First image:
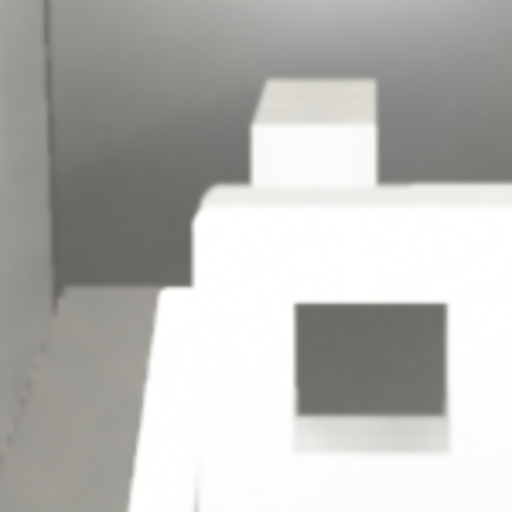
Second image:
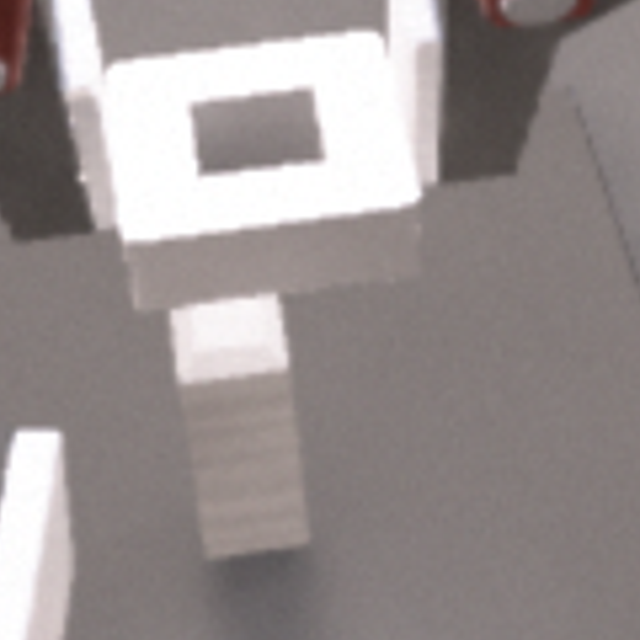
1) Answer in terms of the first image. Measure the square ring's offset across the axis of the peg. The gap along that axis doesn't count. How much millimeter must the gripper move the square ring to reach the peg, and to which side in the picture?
4.0 mm to the left
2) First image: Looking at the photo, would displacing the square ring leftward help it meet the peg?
Yes
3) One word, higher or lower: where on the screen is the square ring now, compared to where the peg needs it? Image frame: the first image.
lower
